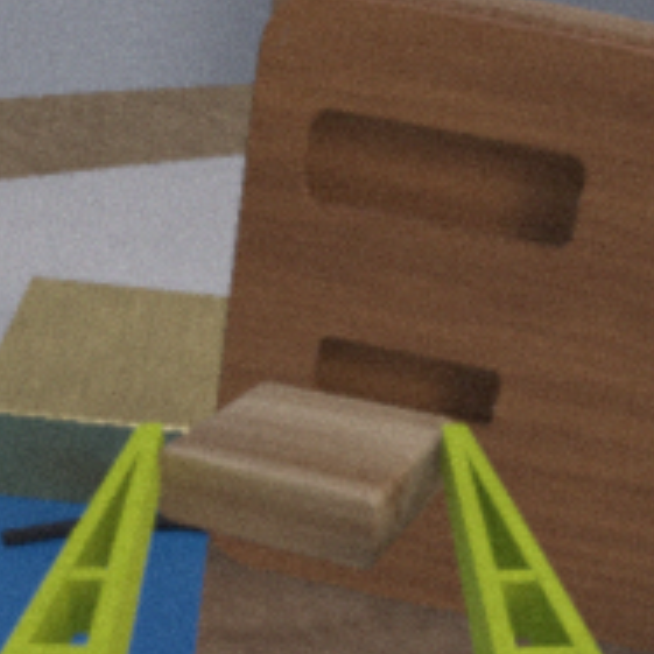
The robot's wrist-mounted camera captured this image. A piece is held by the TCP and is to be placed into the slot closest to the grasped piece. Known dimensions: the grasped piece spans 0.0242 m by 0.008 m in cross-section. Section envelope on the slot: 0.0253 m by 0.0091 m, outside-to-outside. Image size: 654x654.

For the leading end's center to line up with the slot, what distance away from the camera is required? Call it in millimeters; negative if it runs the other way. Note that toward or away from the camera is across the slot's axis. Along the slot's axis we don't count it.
+4.1
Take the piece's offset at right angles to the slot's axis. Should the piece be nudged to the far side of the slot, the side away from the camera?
Yes
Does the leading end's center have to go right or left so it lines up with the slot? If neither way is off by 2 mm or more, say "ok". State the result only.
right
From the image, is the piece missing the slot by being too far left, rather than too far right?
Yes
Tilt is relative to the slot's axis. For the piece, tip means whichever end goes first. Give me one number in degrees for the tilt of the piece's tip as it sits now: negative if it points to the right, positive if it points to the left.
-15°
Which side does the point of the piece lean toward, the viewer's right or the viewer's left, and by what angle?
The viewer's right, 15°
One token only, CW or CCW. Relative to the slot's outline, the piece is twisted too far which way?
CCW
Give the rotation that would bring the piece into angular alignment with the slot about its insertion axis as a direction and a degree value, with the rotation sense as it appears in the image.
clockwise 7 deg
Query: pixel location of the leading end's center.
[352, 431]
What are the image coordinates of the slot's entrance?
[405, 383]
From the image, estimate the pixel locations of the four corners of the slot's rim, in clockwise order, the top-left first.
[318, 334], [503, 372], [490, 432], [309, 394]
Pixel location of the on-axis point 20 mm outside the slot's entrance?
[385, 447]
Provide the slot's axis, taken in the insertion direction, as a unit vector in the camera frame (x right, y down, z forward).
[0.21, -0.40, 0.89]
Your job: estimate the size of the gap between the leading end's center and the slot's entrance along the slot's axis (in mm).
27.0
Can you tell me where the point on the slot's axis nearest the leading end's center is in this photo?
[377, 473]
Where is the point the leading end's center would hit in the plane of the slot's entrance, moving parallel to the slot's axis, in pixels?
[384, 346]
